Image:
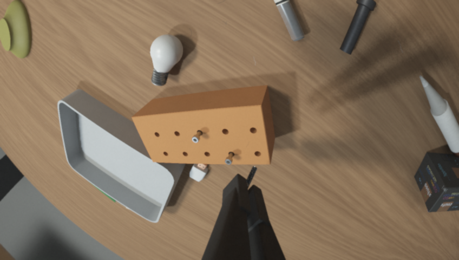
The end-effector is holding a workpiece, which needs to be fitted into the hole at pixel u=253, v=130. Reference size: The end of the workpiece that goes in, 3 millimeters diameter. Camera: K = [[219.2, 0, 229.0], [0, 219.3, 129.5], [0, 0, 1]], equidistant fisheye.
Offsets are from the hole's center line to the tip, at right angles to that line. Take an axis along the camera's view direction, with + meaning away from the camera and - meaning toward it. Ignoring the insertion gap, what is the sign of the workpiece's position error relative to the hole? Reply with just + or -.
+
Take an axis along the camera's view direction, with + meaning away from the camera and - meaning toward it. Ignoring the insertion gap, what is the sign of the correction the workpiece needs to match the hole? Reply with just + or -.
-
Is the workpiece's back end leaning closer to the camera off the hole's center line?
No
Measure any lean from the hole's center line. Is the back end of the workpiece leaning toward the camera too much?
No
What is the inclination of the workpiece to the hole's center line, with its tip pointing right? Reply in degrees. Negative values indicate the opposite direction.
9
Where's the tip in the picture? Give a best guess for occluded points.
x=254, y=167
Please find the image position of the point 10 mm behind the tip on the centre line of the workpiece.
x=247, y=183
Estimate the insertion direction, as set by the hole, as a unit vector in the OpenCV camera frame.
[0.26, -0.54, 0.80]
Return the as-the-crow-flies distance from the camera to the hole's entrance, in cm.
13.1 cm
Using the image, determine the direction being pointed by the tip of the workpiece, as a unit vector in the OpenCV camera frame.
[0.44, -0.73, 0.53]
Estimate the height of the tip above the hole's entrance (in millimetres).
21.6 mm
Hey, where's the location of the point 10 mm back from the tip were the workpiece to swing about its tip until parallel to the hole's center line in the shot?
x=251, y=180
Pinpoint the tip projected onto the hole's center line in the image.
x=246, y=153
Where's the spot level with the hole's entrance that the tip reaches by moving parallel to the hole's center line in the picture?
x=261, y=144
